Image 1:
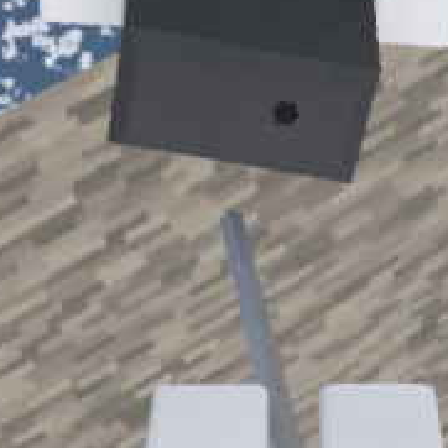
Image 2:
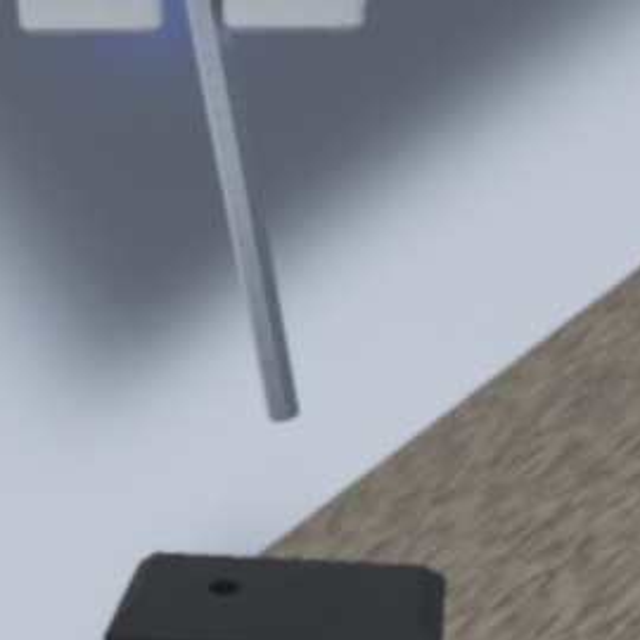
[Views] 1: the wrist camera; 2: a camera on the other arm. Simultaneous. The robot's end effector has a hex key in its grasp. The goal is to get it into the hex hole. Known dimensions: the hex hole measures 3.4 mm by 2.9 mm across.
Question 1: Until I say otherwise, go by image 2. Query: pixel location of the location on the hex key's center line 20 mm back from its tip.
(241, 189)
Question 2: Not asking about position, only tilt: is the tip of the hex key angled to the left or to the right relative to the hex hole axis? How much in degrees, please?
10.0° right
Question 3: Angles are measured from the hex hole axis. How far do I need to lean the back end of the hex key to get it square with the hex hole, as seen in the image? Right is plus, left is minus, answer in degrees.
10.0°
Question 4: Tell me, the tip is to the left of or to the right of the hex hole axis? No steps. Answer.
right
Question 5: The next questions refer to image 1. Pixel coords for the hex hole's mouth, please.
(285, 113)
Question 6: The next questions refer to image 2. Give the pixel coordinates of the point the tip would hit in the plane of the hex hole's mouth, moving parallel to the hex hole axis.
(284, 558)
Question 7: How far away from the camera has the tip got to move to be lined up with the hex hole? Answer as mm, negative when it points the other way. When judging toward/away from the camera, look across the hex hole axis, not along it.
-6.0
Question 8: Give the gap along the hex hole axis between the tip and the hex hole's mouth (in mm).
14.0
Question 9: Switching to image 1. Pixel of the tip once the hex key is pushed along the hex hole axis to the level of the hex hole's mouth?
(235, 156)
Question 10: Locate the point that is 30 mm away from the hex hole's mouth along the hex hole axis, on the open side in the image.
(283, 258)
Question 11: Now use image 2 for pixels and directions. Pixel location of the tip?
(284, 417)
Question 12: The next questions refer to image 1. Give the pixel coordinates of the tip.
(231, 220)
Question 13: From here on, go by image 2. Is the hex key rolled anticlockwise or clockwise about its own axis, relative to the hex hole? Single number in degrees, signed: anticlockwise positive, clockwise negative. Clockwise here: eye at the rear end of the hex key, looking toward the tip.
-6.8
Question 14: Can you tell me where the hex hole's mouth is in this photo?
(224, 587)
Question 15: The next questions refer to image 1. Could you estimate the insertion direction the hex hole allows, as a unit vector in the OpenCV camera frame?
[0.01, -0.62, 0.78]
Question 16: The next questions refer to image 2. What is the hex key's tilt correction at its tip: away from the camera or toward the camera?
The tip needs 1.7° away from the camera.
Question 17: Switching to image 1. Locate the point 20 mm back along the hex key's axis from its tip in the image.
(259, 331)
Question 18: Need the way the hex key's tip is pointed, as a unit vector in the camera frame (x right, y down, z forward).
[-0.17, -0.64, 0.75]
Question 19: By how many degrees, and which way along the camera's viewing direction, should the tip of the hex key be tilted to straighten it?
1.7° away from the camera
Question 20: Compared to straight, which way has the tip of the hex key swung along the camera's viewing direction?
Toward the camera
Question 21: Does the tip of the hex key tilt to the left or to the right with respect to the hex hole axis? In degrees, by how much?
10.0° left
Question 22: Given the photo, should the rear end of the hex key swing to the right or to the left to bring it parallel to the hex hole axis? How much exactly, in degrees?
10.0° left
